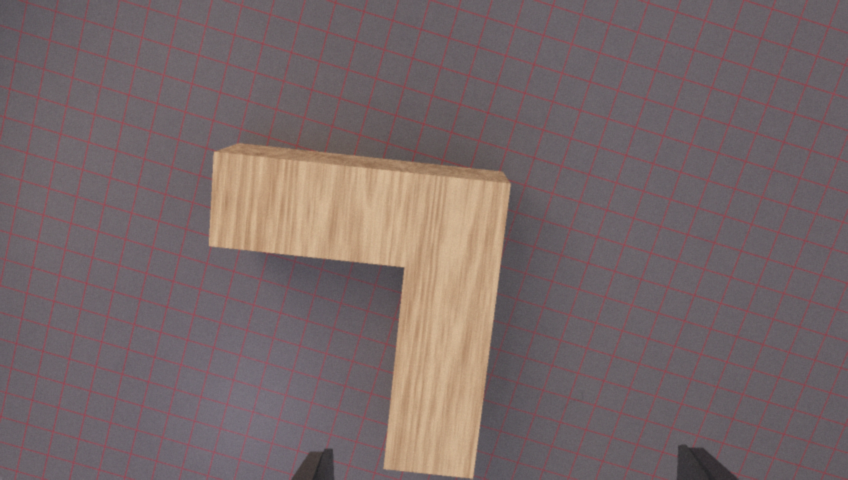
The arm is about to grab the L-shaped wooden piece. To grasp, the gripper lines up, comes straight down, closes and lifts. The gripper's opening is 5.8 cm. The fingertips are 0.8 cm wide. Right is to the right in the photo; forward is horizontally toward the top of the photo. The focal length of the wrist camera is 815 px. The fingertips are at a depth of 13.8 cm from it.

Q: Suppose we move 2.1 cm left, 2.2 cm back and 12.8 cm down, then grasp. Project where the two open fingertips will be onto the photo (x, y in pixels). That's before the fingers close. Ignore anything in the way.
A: (321, 346) and (497, 343)

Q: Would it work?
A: Yes.
